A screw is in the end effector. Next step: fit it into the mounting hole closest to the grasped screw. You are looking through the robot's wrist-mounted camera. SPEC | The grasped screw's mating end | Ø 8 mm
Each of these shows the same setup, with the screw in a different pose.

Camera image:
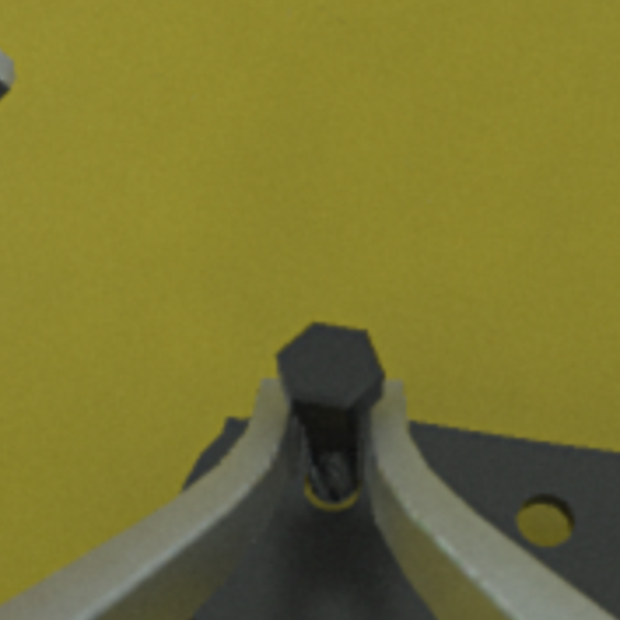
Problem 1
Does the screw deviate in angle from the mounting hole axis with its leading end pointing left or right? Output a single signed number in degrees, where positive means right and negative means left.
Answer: 0

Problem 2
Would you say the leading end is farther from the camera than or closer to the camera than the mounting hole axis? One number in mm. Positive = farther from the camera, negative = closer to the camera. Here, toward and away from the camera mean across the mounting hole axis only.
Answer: 0

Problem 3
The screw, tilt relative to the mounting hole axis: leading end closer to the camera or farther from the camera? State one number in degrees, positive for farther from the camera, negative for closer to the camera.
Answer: 0

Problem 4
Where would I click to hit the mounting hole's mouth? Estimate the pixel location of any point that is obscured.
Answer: x=333, y=484

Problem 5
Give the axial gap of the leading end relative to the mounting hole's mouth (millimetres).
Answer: 0 mm

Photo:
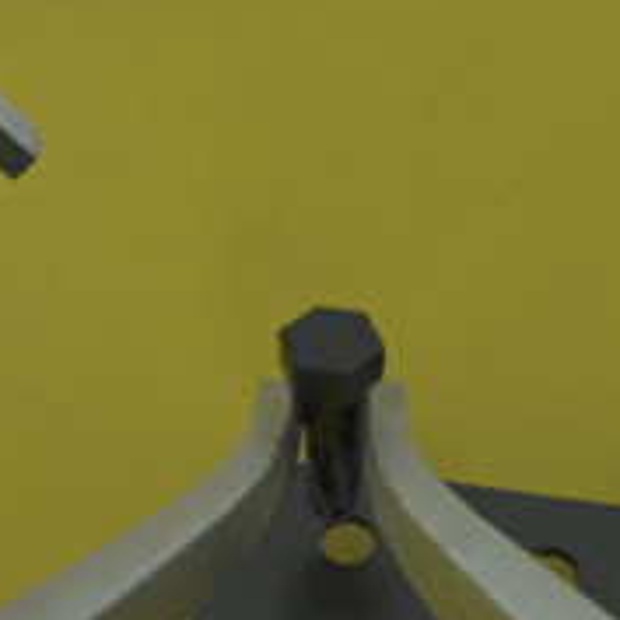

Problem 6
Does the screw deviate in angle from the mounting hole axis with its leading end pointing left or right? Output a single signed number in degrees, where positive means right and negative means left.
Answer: -1

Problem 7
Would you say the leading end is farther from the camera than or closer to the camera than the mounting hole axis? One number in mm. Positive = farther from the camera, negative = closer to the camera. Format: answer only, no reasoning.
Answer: 0

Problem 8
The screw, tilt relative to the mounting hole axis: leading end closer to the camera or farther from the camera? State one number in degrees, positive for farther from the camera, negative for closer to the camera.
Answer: -11

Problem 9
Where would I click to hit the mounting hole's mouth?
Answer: x=347, y=538

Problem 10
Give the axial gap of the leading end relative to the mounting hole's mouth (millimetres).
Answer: 12 mm

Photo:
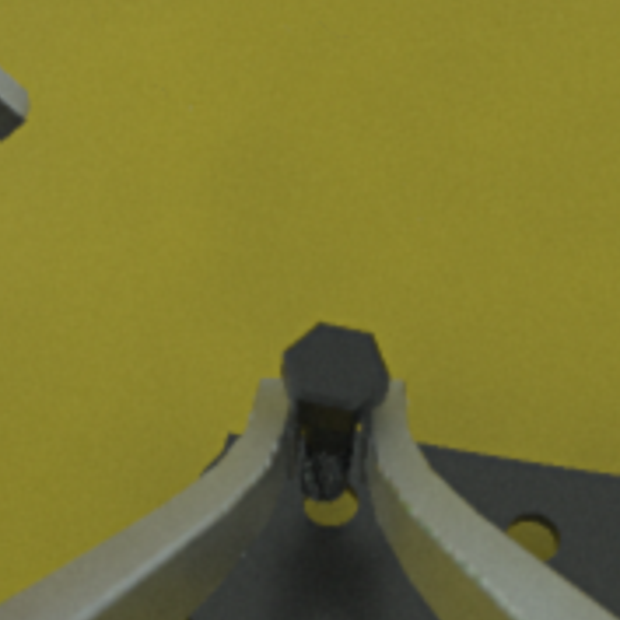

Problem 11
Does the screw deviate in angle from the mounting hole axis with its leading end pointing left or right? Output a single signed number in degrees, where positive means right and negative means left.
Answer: -3

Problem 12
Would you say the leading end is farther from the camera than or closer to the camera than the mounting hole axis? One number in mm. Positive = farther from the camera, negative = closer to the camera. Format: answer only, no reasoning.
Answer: -1

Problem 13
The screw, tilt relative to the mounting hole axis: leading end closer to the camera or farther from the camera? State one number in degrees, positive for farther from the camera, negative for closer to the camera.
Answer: 0

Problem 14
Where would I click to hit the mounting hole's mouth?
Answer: x=330, y=500

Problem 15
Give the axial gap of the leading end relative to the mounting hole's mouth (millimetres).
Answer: 8 mm

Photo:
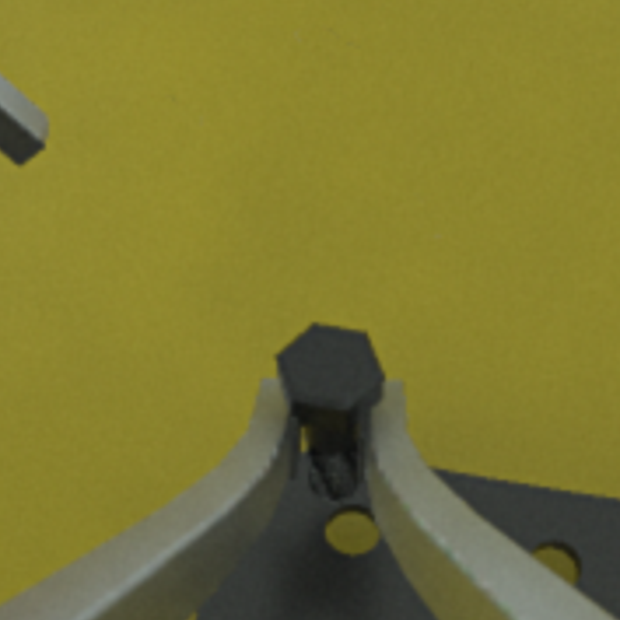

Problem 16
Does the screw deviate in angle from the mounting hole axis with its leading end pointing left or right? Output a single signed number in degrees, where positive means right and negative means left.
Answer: 2

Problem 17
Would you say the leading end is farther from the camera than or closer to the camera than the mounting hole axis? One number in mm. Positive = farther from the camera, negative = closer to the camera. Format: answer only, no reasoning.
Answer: 4

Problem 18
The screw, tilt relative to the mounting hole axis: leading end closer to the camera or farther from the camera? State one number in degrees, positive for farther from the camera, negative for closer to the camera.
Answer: 0

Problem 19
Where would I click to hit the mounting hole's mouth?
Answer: x=353, y=529

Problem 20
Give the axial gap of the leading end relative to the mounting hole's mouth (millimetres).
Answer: 9 mm

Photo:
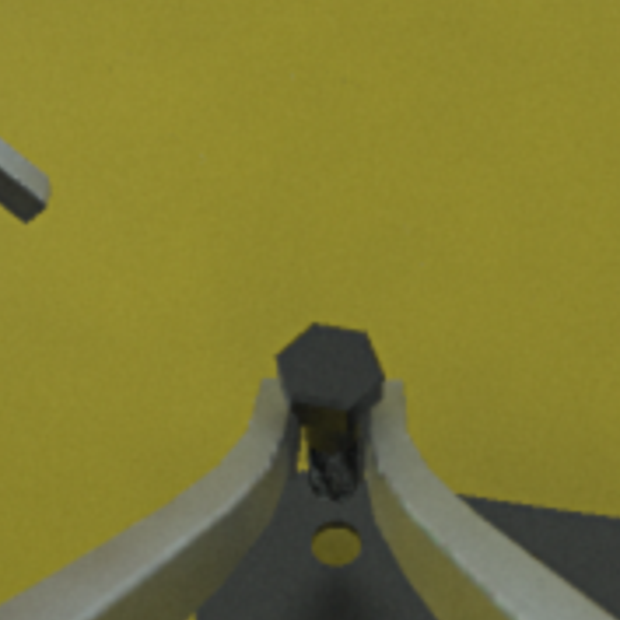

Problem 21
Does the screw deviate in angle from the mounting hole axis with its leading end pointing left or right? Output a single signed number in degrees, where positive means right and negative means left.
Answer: 0

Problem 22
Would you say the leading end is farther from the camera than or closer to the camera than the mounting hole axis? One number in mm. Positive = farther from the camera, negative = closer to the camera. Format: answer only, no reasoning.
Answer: 0

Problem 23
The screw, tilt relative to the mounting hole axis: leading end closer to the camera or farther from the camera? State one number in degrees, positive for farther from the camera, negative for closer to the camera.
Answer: 0

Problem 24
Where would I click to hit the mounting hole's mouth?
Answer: x=336, y=542

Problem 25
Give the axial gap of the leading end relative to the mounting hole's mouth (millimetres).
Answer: 25 mm
